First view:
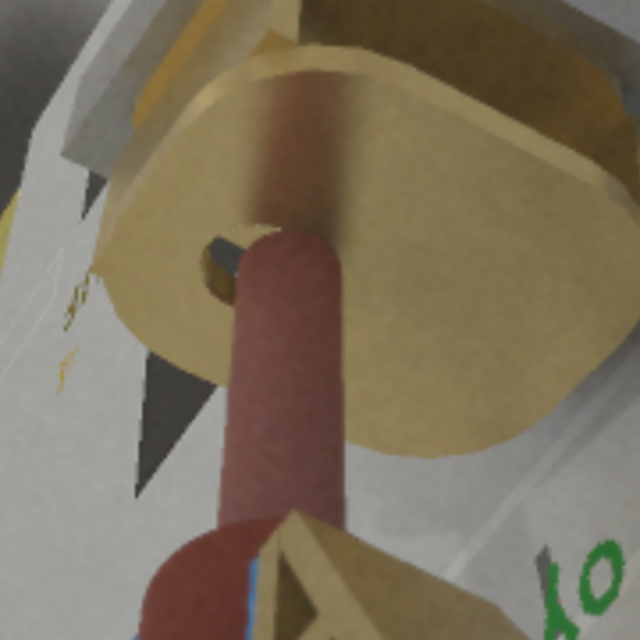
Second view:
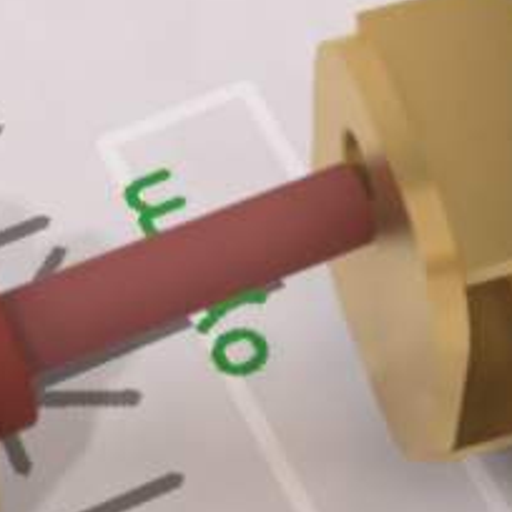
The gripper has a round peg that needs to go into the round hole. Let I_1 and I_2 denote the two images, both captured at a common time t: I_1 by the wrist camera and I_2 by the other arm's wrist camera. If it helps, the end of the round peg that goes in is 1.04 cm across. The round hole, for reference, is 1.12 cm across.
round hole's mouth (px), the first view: x=259, y=269
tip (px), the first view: x=290, y=273
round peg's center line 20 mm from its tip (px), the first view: x=285, y=403
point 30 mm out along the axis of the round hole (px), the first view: x=234, y=515
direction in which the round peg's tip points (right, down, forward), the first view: [0.00, -0.42, 0.91]
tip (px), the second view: x=355, y=203
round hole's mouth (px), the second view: x=357, y=175
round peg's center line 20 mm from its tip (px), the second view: x=203, y=262
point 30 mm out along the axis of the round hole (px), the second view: x=113, y=240
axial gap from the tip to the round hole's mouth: 1.0 mm
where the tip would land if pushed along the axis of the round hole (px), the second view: x=362, y=201
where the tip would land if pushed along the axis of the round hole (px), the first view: x=290, y=266
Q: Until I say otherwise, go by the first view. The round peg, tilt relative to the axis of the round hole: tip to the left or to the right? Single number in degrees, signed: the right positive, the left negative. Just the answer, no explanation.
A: -1.3
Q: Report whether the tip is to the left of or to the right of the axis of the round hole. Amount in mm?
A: 3.1 mm right
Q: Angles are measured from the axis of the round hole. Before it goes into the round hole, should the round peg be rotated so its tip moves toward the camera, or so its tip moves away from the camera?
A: It should be rotated so its tip moves toward the camera.
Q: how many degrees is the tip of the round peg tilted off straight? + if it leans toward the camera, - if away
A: -9.5°
